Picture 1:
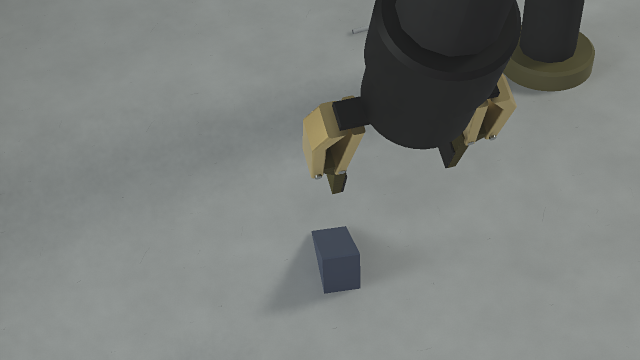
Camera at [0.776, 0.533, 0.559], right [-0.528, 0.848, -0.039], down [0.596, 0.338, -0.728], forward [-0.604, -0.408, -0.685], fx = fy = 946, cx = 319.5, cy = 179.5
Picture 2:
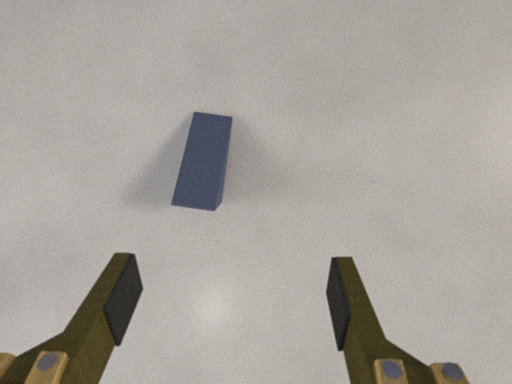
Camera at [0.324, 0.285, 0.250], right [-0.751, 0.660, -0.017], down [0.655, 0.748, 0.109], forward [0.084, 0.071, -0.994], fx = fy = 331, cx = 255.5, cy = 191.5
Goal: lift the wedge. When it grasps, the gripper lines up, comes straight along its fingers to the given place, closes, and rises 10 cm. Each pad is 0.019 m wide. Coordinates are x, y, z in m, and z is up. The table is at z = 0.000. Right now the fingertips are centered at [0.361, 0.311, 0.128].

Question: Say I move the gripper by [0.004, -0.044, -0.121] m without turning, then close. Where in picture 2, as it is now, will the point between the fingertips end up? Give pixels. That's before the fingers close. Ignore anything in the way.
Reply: [204, 175]

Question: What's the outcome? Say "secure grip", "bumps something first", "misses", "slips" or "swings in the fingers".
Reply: secure grip

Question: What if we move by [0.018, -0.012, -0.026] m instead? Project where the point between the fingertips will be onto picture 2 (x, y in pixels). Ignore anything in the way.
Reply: [191, 259]

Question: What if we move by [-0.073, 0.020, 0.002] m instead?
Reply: [422, 187]
